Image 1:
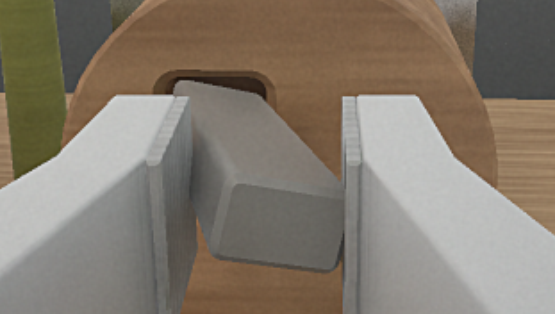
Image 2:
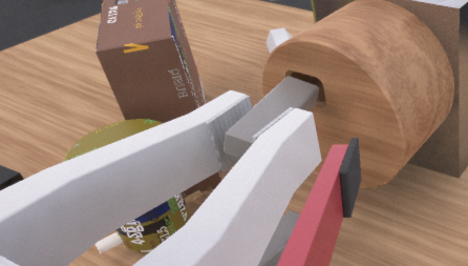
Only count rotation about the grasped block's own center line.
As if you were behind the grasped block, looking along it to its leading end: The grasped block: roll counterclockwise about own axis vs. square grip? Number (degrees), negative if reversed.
-15
